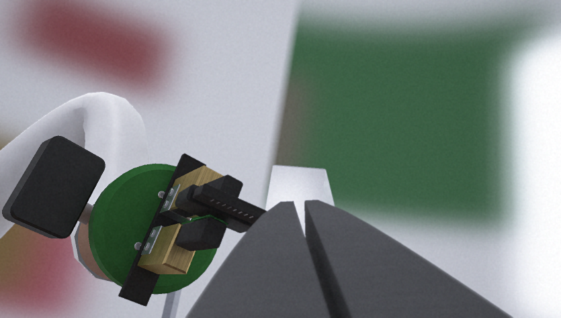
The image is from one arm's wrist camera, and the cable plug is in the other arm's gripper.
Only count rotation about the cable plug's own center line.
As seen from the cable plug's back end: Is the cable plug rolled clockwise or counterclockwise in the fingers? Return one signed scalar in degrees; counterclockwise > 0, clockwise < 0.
-3
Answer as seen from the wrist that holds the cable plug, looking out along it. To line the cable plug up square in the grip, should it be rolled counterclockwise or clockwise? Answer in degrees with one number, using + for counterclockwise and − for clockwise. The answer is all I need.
3
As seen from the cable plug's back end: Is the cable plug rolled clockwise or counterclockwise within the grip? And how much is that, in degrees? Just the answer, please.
3° clockwise
